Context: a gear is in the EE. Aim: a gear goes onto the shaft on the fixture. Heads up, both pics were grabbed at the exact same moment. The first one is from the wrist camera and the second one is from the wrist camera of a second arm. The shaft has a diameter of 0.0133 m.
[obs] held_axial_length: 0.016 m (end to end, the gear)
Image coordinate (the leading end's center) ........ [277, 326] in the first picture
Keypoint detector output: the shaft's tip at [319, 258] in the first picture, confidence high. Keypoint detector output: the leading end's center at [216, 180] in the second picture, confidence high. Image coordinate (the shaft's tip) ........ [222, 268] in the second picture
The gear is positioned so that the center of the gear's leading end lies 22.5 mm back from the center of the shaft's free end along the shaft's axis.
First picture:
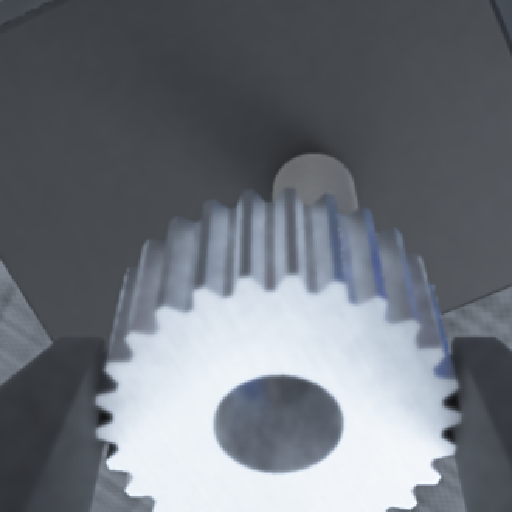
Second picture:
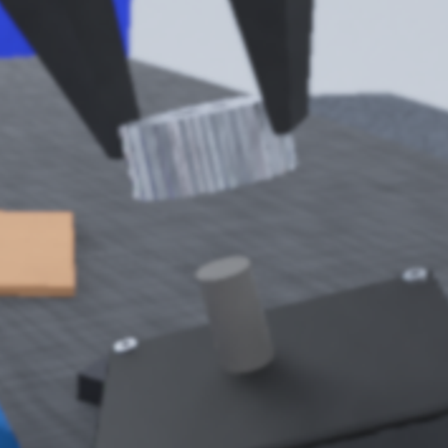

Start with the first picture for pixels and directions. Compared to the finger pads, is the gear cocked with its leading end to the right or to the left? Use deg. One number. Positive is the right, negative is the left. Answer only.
-0.5
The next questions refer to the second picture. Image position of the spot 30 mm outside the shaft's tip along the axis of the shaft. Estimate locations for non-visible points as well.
[188, 149]
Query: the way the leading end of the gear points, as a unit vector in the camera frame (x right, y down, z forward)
[0.22, 0.92, 0.32]
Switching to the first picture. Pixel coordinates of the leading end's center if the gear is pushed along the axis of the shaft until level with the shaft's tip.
[277, 244]
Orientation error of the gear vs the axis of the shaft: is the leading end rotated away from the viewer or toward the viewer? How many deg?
8.2 deg toward
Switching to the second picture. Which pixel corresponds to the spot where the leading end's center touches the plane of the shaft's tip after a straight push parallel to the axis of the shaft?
[241, 270]
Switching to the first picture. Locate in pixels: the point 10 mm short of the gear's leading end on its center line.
[278, 383]
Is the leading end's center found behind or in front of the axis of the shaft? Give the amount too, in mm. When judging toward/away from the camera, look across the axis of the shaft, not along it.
2.5 mm in front
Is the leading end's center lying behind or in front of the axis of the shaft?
in front
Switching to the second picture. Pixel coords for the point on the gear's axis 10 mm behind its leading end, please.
[206, 137]
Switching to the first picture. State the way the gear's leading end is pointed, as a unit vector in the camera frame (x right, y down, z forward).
[-0.01, -0.47, 0.88]
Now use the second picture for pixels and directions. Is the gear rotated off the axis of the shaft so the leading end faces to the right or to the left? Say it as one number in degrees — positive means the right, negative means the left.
-3.5
